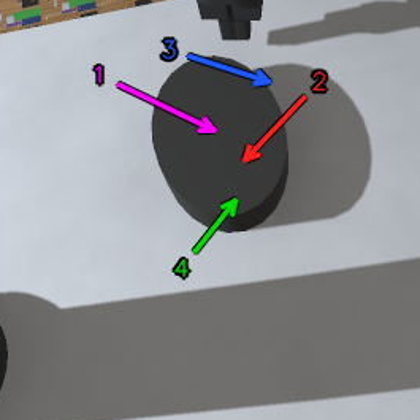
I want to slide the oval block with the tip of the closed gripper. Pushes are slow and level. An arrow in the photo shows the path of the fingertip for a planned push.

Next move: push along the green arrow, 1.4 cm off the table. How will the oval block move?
It slides, and turns counterclockwise by about 15° (seen from above).
